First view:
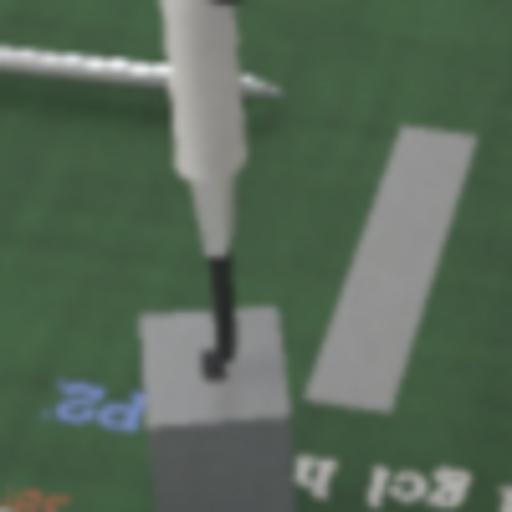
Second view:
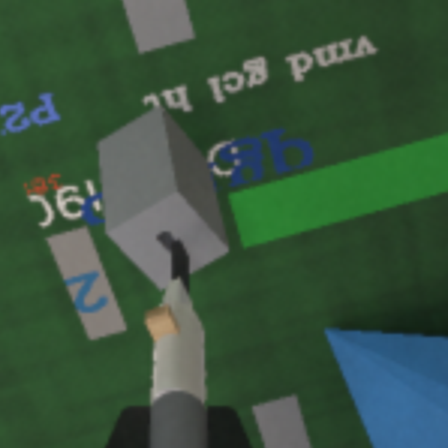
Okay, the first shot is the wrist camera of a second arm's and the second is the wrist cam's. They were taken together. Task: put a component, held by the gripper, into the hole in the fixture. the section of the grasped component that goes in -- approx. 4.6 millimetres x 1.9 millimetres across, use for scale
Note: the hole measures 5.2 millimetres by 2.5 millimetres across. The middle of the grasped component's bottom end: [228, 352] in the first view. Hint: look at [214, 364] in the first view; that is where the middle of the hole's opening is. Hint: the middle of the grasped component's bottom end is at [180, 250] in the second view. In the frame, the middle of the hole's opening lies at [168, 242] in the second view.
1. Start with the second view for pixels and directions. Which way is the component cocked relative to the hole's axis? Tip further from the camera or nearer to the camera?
further
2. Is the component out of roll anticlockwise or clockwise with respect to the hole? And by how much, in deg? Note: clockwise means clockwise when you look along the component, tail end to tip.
Hard to tell from this view: probably between 34 degrees clockwise and 2 degrees anticlockwise. A closer look or another angle would help.
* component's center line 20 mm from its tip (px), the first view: [213, 180]
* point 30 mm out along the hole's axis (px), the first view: [195, 139]
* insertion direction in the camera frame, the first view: [-0.07, 0.70, 0.71]
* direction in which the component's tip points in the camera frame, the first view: [-0.02, 0.85, 0.53]
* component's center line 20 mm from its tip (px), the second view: [179, 319]
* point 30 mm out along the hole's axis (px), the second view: [192, 379]
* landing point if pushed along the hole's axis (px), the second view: [178, 240]
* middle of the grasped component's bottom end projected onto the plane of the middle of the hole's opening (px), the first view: [229, 368]
